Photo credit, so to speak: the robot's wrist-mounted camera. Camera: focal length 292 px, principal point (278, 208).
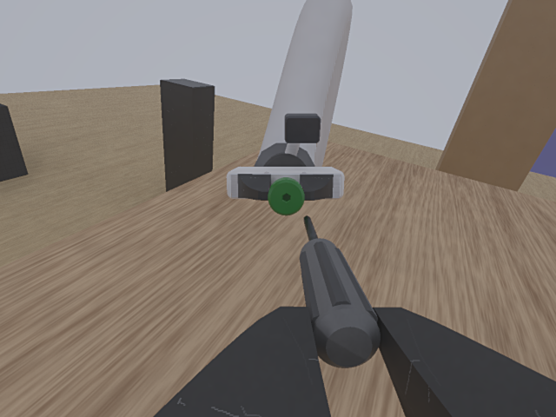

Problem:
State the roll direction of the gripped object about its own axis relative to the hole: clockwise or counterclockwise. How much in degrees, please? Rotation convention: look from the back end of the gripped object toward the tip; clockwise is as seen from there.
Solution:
Can't tell exactly from this view: somewhere between 25 degrees clockwise and 8 degrees counterclockwise. A closer look or another angle would help.
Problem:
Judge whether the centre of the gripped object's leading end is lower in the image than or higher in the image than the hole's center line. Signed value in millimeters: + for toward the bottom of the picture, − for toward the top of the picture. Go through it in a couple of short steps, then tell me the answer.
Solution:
Tip at (306, 218), hole at (286, 197)
Gap along the axis ≈ 12.5 mm
Pushed straight in, it lands at (305, 214)
Its miss has a component of 16.5 px toward the bottom of the picture
Scale that way ≈ 1.4 px/mm
Offset = 16.5 / 1.4 = 11.8 mm
Final answer: +11.8
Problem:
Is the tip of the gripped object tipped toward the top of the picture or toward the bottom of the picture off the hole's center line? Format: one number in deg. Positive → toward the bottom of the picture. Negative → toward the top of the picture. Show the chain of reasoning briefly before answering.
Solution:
Tip at (306, 218)
50 mm back along its center line: (315, 244)
If it were straight, that would be at (315, 244)
The difference has a component of 0.0 px toward the top of the picture
At about 1.92 px/mm, that's 0.0 / 1.92 = 0.0 mm
Its back end leans asin(0.0 / 50) = 0° that way
Final answer: 0
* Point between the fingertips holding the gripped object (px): (339, 316)
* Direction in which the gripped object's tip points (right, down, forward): [0.01, -0.22, 0.98]
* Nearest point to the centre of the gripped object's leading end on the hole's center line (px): (286, 201)
